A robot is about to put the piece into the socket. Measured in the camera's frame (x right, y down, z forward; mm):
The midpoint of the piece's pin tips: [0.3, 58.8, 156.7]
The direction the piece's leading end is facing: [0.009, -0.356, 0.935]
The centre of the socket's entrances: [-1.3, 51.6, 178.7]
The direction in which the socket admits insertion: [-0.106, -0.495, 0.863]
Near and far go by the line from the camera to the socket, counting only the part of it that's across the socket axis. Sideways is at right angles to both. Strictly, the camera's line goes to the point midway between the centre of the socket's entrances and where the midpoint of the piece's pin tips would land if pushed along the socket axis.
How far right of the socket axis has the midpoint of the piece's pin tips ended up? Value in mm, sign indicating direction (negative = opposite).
0
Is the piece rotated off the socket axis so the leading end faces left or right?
Right
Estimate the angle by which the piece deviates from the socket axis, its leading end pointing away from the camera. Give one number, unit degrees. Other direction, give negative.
10
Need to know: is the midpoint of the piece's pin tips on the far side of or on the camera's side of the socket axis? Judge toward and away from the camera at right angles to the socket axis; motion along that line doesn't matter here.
Camera's side
